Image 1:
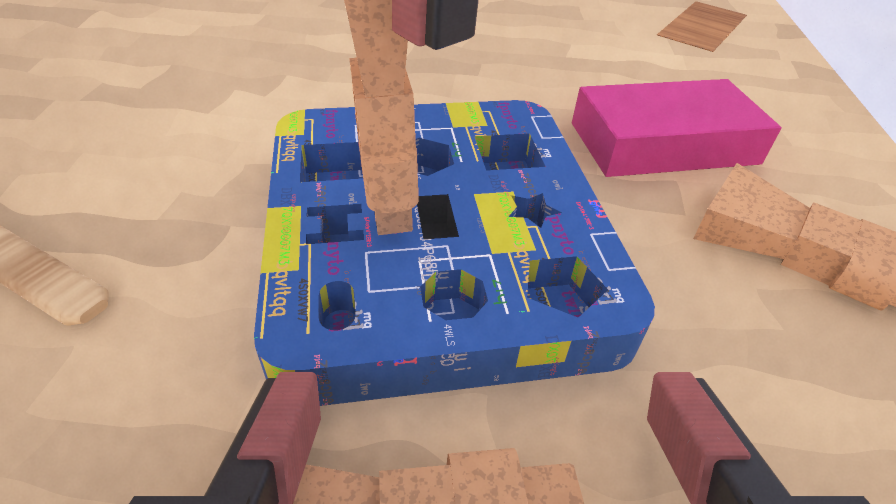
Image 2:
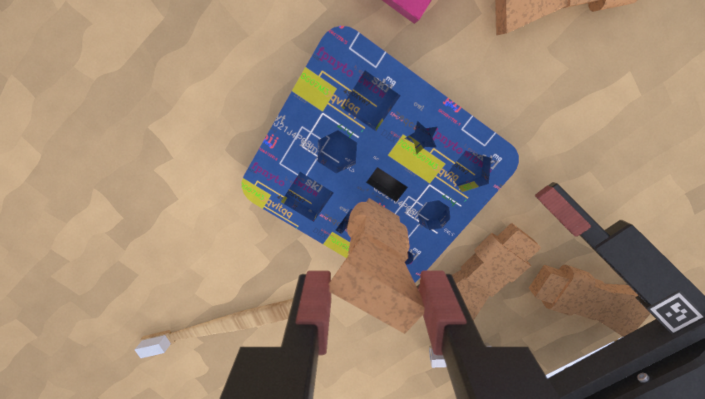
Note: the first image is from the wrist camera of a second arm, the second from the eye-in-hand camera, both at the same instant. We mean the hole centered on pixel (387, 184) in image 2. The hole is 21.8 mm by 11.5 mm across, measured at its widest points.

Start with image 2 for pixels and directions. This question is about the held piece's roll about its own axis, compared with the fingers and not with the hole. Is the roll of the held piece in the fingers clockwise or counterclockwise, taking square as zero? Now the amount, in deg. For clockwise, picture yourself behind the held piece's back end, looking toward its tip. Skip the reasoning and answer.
32° clockwise

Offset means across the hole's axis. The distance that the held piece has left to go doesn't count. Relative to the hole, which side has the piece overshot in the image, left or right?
Left

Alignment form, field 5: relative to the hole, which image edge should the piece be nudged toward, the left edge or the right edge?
Right edge

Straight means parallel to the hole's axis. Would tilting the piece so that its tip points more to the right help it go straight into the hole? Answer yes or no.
no

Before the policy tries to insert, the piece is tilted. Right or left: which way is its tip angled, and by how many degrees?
Right, 3 degrees

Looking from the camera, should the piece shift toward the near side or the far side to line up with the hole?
Near side

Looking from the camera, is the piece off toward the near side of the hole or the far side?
Far side
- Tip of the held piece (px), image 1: [391, 212]
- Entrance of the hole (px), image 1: [436, 215]
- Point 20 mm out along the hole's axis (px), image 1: [438, 166]
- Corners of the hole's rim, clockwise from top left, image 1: [415, 196], [448, 194], [459, 236], [423, 239]
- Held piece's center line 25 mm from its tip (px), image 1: [385, 143]
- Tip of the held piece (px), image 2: [379, 213]
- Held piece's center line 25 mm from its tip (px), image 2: [378, 234]
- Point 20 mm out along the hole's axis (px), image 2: [389, 197]
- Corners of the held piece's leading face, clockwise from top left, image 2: [369, 198], [398, 215], [388, 228], [360, 211]
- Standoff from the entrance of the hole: 6.8 mm
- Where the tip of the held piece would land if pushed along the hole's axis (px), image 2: [378, 208]
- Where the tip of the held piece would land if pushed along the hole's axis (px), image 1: [392, 229]

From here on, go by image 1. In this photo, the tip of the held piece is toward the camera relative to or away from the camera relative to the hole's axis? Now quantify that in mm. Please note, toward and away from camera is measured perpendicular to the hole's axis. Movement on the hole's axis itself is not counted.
6.6 mm toward

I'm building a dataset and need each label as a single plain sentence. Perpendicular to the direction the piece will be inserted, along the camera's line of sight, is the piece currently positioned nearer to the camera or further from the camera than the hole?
It is positioned nearer to the camera.
